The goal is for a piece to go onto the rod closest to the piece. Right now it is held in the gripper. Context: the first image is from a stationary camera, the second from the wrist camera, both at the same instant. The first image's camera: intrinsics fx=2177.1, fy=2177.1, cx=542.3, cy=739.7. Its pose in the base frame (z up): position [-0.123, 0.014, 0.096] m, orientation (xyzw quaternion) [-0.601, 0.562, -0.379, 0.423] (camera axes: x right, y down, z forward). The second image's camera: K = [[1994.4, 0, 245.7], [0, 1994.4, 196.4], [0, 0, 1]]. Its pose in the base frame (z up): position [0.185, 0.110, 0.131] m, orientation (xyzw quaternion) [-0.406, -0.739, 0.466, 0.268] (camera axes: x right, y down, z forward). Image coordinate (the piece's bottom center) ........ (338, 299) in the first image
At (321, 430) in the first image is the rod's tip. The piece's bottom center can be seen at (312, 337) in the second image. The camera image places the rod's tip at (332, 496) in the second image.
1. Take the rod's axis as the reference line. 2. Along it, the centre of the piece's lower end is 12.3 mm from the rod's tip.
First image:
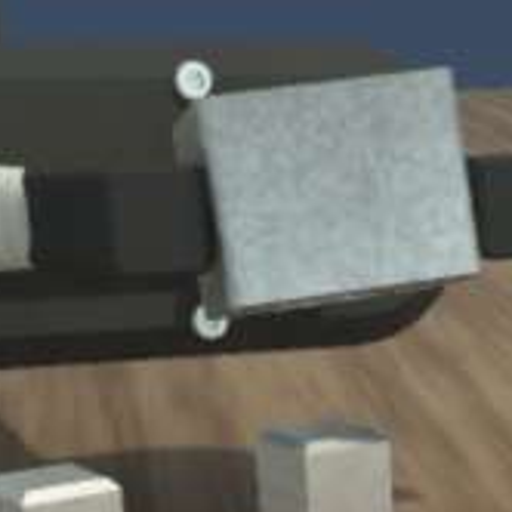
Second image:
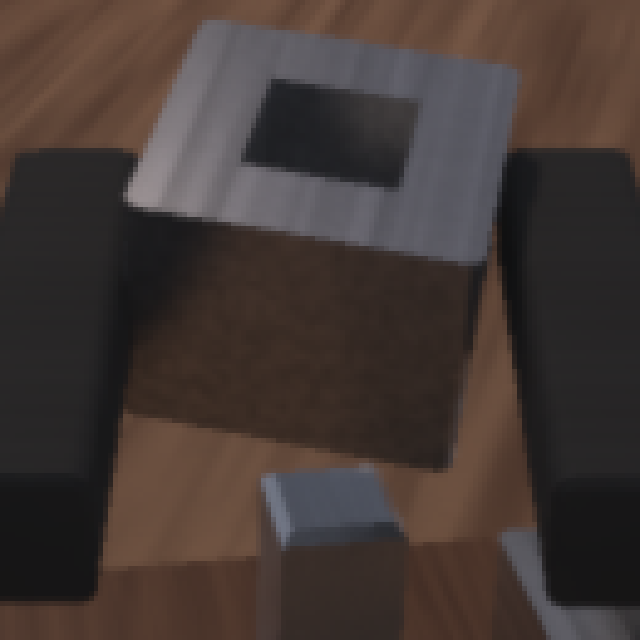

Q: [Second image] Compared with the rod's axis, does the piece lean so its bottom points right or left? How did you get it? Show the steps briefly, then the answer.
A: Bottom at (312, 337)
10 mm back along its center line: (323, 226)
If it were straight, that would be at (317, 210)
The difference has a component of 7.1 px right
At about 14.65 px/mm, that's 7.1 / 14.65 = 0.5 mm
Its rear end leans asin(0.5 / 10) = 3° that way, so its bottom points left
Answer: left

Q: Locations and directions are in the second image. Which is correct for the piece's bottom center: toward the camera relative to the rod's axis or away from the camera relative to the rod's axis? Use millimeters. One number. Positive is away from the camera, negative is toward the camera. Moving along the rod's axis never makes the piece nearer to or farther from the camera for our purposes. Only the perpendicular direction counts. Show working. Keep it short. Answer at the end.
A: The second image: bottom at (312, 337), rod at (332, 496)
The first image: bottom at (338, 299), rod at (321, 430)
Let g be the gap along the axis, d the offset away from the second image's camera, and s the offset to the right in the second image
s ≈ -1.9 mm
In the second image it looks 11.1 mm out along the axis: 0.84 g + 0.55 d = 11.1
In the first image it looks 11.9 mm out along the axis: 0.98 g - 0.21 d - 0.07 s = 11.9
Solving: g = 12.3 mm, d = 1.4 mm
Answer: 1.4

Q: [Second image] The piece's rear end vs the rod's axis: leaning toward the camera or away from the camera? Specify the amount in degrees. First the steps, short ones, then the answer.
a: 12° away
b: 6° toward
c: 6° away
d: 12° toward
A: If it were straight, the piece would be seen about 61° from end-on
It's seen about 49° from end-on
Its rear end leans 61 - 49 = 12° toward the camera, so its bottom points away from the camera
Answer: d

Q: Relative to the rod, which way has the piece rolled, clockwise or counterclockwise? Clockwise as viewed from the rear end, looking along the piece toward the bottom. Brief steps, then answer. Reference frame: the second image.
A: Across its bottom, its midline runs from (157, 309) to (470, 366)
Matched to the rod, that would run from (154, 347) to (467, 327)
So it's rolled about 21° clockwise
Answer: clockwise

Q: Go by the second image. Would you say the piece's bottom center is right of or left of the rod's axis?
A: left

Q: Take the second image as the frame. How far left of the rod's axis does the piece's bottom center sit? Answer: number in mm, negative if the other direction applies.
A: 1.9

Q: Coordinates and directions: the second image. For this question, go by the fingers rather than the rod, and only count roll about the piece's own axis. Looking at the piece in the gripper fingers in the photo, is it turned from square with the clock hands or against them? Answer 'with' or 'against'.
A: with
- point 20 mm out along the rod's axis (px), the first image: (309, 213)
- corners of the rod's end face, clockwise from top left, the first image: (267, 429), (334, 418), (375, 430), (308, 442)
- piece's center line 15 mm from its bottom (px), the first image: (311, 132)
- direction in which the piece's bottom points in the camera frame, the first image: [0.15, 0.97, 0.19]
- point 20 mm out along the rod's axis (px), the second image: (343, 250)
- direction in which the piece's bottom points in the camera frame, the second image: [-0.05, 0.80, 0.60]
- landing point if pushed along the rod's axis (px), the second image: (307, 484)
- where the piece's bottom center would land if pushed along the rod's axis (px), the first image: (345, 431)
